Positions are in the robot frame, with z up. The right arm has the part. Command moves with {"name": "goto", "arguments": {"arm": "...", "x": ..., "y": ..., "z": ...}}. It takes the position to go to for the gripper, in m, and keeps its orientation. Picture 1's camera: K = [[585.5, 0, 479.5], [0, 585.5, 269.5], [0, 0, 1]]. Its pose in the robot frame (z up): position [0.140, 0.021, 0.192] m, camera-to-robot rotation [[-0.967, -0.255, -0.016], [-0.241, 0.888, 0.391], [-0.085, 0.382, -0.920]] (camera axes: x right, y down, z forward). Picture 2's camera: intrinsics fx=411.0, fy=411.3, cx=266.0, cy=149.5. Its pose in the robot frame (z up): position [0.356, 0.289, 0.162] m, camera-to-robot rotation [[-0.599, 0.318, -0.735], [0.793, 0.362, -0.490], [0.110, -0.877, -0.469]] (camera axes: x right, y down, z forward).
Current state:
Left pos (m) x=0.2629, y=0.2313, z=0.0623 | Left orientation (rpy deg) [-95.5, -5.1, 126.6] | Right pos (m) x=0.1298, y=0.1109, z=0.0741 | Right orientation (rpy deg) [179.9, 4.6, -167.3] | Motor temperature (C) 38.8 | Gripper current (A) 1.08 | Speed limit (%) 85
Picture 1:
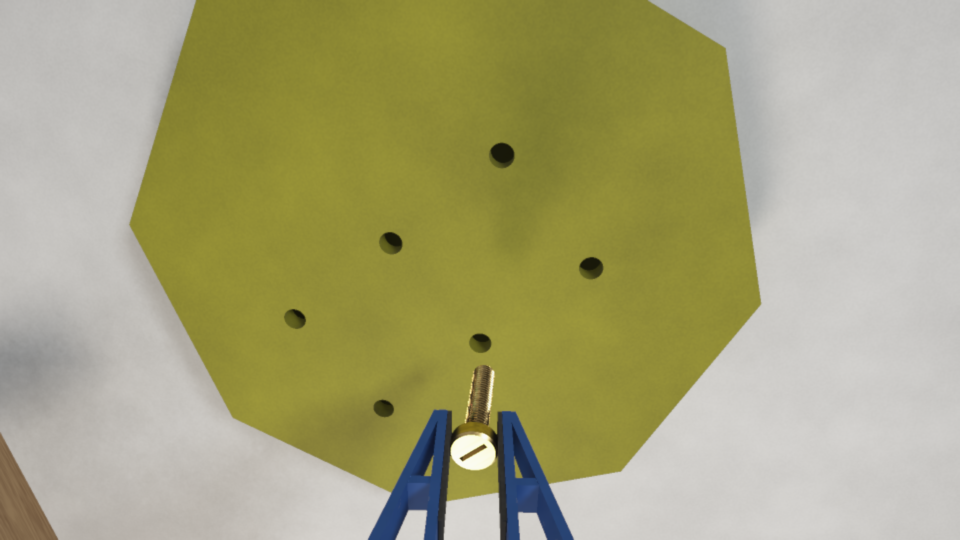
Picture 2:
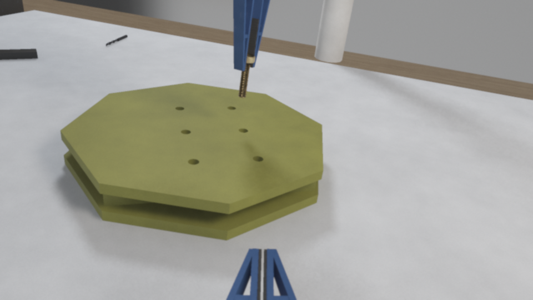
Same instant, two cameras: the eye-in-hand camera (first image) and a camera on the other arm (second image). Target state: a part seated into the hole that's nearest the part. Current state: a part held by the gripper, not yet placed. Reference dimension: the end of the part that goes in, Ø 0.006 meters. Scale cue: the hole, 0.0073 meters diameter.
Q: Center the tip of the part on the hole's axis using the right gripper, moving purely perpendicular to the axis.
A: {"name": "goto", "arguments": {"arm": "right", "x": 0.1317, "y": 0.1166, "z": 0.0741}}

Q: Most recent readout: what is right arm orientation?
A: [179.9, 4.6, -167.3]
